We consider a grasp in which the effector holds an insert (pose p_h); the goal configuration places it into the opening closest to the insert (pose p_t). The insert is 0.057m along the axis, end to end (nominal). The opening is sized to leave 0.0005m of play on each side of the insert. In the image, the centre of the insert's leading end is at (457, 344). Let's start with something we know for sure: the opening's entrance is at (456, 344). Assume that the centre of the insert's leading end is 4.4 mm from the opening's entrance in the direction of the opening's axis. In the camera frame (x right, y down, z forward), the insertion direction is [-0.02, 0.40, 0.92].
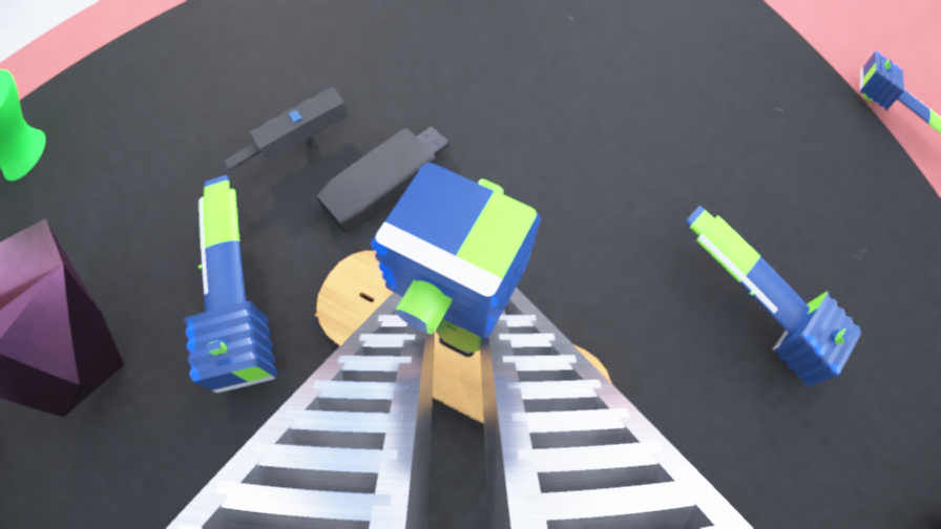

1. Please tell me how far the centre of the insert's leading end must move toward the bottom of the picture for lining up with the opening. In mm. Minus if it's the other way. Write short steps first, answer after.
Leading end at (457, 344), opening at (456, 344)
Gap along the axis ≈ 4.4 mm
Pushed straight in, it lands at (457, 349)
Its miss has a component of 4.7 px toward the bottom of the picture
Scale that way ≈ 4.15 px/mm
Offset = 4.7 / 4.15 = 1.1 mm
=> -1.1
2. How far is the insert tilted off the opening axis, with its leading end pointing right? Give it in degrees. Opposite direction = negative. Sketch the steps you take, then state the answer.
Leading end at (457, 344)
50 mm back along its center line: (456, 247)
If it were straight, that would be at (457, 247)
The difference has a component of 0.0 px left
At about 7.47 px/mm, that's 0.0 / 7.47 = 0.0 mm
Its rear end leans asin(0.0 / 50) = 0° that way
=> 0
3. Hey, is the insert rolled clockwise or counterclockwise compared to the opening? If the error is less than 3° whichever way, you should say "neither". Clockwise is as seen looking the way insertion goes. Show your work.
Across its leading end, its midline runs from (442, 337) to (471, 351)
Matched to the opening, that would run from (442, 337) to (471, 351)
So it's rolled about 0°
=> neither
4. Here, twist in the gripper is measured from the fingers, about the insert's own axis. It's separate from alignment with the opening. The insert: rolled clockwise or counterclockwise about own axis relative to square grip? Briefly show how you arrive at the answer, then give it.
Across its leading end, its midline runs from (442, 337) to (471, 351)
Square in the fingers, that would run from (440, 344) to (473, 344)
So it's rolled about 28° clockwise
=> clockwise
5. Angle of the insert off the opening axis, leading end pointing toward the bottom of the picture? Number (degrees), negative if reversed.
0
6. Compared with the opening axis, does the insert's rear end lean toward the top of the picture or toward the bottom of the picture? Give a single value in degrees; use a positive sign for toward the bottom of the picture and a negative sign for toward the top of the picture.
0
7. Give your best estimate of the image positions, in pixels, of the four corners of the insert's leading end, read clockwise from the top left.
(444, 334), (473, 348), (469, 355), (441, 340)
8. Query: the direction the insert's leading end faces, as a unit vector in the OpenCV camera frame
[-0.02, 0.40, 0.92]
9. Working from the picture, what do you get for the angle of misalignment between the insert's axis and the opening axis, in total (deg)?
0°
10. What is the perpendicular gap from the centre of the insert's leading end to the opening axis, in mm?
1.1 mm
